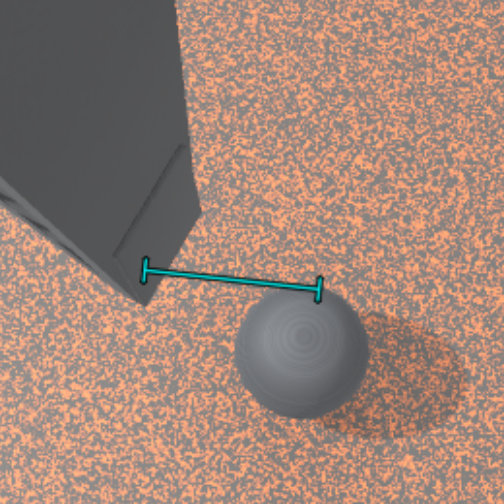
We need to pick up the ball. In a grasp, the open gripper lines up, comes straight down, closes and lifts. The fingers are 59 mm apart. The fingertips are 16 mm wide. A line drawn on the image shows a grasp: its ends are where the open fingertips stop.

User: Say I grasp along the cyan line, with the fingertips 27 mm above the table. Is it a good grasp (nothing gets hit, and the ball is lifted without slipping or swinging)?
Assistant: No.
